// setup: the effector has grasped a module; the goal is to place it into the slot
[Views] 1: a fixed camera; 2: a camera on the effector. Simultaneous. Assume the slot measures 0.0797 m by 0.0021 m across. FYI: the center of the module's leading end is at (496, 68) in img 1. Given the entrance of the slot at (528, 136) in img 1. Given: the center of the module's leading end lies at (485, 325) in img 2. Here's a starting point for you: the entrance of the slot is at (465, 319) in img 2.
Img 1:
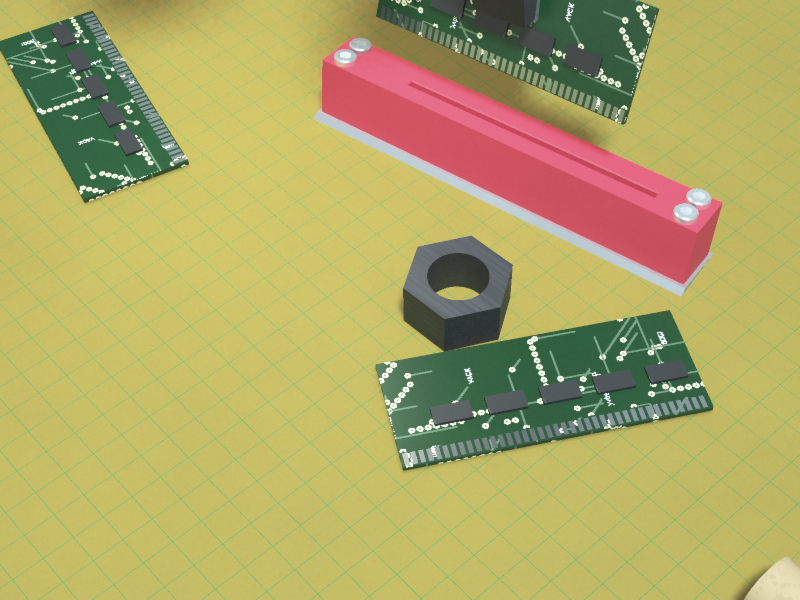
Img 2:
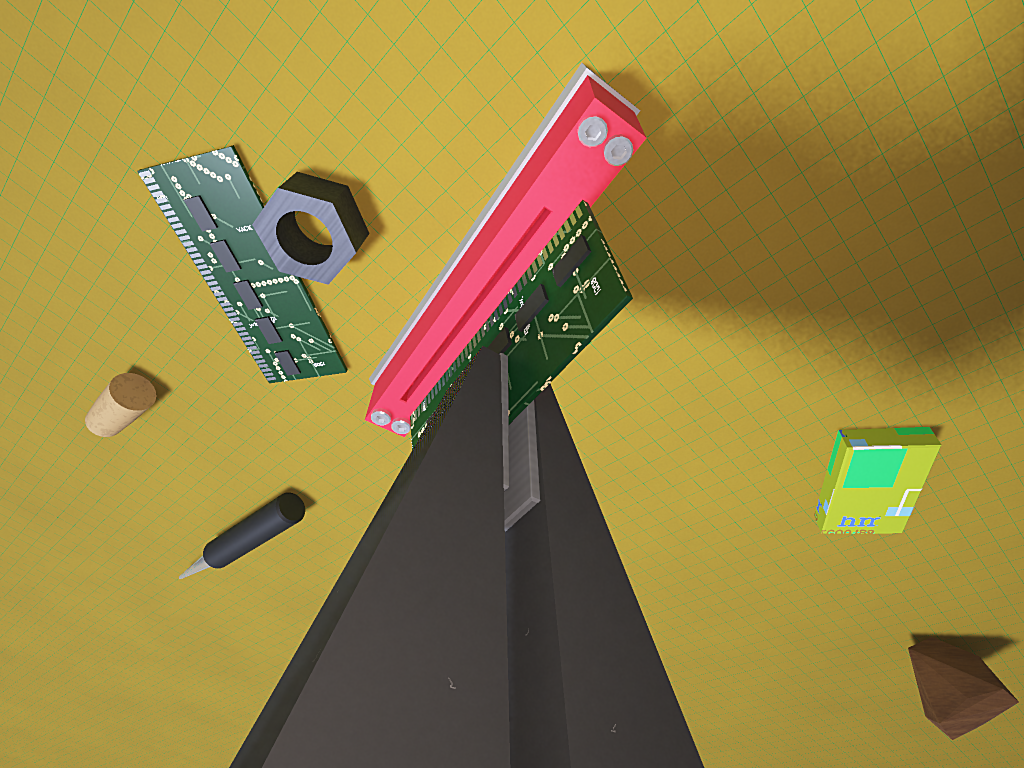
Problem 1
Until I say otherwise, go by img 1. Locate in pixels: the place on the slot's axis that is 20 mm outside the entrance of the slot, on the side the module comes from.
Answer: (537, 77)

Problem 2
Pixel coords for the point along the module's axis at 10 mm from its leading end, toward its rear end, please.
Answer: (503, 34)

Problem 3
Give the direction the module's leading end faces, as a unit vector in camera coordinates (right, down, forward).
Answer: [-0.17, 0.81, 0.56]

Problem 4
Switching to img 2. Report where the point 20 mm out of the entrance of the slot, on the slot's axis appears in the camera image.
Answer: (460, 363)

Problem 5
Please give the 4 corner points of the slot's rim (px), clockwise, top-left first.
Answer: (541, 212), (548, 216), (407, 400), (402, 397)

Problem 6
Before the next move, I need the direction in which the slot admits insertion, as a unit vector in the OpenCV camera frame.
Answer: [0.02, -0.68, 0.74]

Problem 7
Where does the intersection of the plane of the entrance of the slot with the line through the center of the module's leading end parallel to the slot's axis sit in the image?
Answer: (488, 287)

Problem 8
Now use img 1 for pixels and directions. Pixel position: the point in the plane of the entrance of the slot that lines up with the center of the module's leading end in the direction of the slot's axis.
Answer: (489, 119)

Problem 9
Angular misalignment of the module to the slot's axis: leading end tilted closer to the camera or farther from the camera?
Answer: closer

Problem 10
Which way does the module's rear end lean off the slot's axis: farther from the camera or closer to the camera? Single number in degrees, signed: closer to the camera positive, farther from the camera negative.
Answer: -11.0

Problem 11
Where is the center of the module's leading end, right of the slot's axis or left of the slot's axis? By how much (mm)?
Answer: left, 11 mm

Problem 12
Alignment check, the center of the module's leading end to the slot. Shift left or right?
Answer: right

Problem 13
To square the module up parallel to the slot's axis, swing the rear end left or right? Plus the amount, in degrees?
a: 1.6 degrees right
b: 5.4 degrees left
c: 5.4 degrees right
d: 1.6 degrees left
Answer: b

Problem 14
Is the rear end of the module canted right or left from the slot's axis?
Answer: right

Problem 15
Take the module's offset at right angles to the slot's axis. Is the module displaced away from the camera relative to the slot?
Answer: Yes

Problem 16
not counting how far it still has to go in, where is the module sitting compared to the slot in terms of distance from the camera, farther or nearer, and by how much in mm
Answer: farther, 5 mm

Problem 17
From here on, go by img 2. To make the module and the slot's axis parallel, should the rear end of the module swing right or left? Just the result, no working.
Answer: left

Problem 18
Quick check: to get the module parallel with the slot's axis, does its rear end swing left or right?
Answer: left
